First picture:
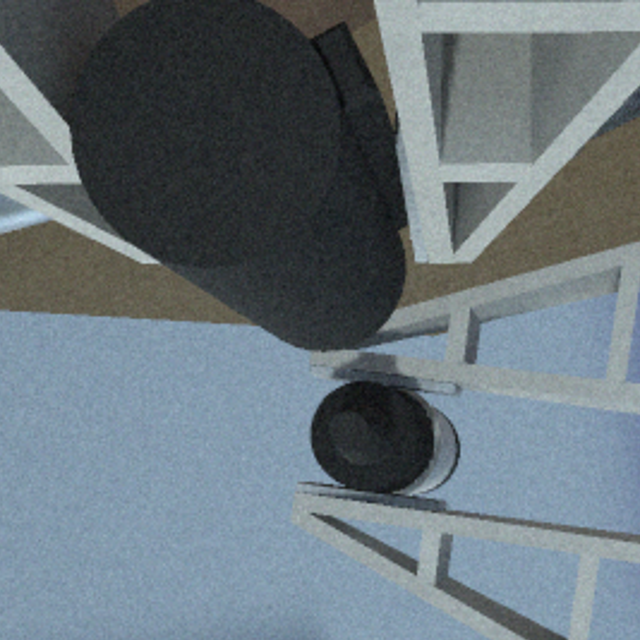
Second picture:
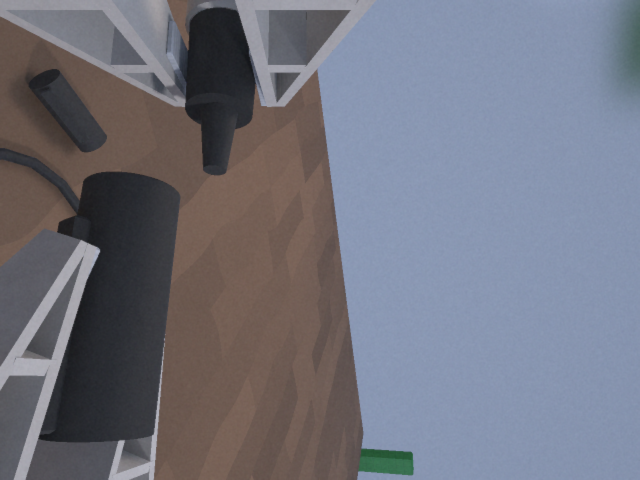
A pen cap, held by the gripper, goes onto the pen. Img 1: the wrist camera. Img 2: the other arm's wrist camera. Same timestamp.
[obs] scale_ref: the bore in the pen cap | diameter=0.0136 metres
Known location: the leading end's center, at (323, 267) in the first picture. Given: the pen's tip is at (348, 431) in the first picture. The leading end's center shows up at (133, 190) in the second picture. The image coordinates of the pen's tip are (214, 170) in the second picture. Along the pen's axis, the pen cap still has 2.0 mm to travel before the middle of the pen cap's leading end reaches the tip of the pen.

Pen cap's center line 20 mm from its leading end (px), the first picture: (277, 214)
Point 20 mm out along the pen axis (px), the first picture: (311, 421)
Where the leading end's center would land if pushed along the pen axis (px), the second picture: (135, 179)
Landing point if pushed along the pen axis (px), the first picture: (326, 271)
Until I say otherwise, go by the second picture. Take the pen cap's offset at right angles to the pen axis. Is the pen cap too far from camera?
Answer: Yes
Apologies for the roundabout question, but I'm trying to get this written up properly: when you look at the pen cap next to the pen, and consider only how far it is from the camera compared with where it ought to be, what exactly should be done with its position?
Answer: Move it closer to the camera
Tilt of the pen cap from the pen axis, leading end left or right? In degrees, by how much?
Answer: 1° right
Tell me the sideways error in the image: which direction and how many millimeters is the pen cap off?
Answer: Left, 12.8 mm
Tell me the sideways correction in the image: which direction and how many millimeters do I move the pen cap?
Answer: Right, 12.8 mm
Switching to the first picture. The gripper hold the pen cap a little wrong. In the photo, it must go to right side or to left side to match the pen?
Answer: Right side
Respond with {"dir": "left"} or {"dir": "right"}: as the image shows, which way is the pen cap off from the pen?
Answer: {"dir": "left"}
